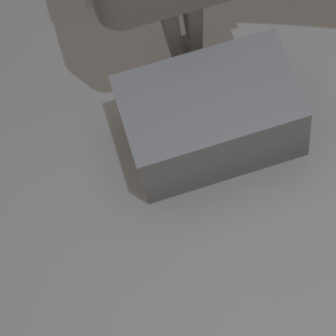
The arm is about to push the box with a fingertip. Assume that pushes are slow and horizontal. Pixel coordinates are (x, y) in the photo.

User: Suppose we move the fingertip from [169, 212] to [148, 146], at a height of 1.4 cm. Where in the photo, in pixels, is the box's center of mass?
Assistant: [211, 116]

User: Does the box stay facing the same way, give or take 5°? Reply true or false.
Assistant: false
